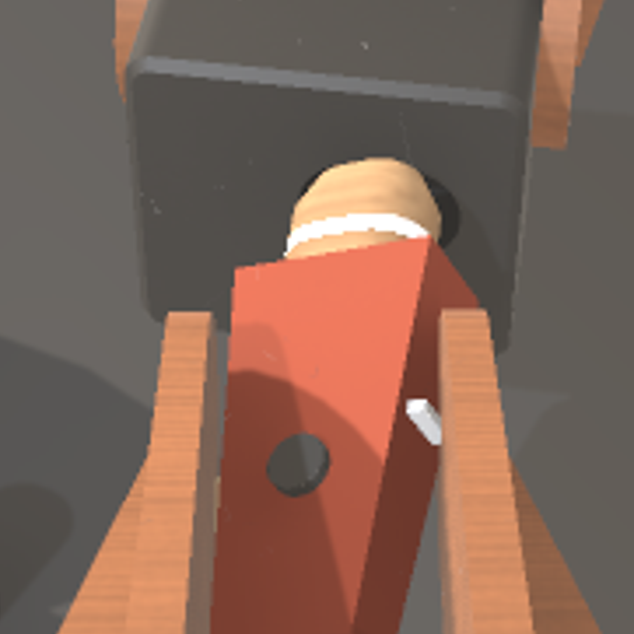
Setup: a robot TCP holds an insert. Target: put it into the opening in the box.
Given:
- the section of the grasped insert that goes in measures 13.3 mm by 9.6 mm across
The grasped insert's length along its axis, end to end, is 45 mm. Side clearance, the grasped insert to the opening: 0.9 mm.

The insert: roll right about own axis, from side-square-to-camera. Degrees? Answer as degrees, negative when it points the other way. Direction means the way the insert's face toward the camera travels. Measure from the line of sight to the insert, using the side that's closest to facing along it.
-31
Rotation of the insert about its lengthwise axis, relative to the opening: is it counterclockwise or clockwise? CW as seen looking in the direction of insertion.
counterclockwise
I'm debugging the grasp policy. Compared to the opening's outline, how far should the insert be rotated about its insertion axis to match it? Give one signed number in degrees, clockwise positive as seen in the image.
25°
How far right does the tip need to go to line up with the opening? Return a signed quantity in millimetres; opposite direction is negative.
+1.1
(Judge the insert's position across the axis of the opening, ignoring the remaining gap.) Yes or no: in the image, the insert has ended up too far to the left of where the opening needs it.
Yes
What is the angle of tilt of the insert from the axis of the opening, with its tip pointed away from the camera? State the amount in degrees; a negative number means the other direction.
-10
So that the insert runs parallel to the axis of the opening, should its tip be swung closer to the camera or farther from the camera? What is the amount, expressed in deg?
10° farther
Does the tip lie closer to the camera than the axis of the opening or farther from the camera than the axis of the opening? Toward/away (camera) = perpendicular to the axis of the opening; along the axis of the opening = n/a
closer
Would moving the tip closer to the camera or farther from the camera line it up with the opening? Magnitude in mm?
6.2 mm farther
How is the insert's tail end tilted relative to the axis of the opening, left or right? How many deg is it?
2° right
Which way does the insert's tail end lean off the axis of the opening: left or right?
right
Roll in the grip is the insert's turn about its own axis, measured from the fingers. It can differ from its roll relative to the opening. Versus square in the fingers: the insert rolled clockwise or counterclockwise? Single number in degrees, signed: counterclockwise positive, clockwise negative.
+26
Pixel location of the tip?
[372, 185]
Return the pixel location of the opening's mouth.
[379, 212]
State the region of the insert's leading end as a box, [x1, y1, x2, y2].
[319, 158, 425, 211]
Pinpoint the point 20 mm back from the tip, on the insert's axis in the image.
[342, 377]
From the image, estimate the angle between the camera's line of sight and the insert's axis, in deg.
54
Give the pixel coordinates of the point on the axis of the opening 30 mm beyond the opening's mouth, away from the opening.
[330, 461]
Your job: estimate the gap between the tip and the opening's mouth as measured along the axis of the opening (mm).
3.3
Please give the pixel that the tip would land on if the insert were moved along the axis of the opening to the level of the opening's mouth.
[377, 160]
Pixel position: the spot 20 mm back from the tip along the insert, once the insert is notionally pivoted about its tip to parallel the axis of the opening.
[338, 349]
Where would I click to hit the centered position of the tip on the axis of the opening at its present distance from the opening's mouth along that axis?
[374, 237]
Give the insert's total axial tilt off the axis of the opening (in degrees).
11
